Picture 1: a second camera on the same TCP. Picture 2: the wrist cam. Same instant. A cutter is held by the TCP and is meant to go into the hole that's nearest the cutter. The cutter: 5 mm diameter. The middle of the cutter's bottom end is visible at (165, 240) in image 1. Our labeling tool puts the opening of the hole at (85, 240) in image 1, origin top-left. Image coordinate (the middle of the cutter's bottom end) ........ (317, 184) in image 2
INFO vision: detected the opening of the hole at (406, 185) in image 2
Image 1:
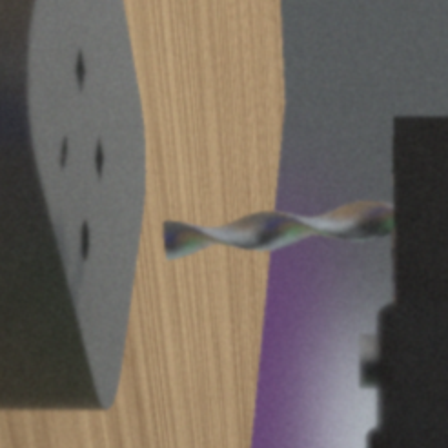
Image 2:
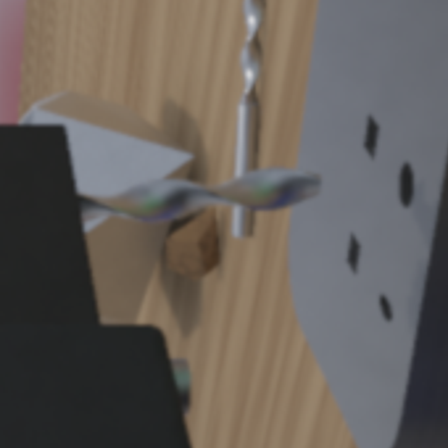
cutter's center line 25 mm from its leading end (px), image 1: (362, 221)
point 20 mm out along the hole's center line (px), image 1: (244, 240)
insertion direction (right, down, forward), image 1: [-1.00, 0.00, 0.00]
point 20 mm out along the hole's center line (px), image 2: (231, 185)
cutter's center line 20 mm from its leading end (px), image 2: (141, 202)
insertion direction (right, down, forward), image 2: [1.00, 0.00, 0.00]
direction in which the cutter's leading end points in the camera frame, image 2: [0.99, -0.10, -0.08]
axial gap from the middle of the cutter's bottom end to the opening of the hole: 10.1 mm
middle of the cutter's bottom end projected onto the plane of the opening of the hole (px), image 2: (406, 184)
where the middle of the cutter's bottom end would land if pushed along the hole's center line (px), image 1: (85, 240)
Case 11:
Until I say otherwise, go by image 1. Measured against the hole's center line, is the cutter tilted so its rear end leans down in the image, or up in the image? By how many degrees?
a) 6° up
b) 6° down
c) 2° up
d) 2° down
a
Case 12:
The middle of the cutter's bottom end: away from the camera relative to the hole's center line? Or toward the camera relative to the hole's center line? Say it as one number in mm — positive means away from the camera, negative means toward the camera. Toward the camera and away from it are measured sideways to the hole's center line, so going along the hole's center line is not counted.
+0.1
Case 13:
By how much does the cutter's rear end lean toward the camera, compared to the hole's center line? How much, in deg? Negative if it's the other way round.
+5
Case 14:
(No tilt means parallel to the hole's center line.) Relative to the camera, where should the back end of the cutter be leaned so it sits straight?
Away from the camera
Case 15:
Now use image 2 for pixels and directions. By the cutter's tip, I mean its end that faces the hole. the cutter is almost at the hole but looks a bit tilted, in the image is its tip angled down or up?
its tip is angled up.
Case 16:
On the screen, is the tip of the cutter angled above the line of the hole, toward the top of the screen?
Yes
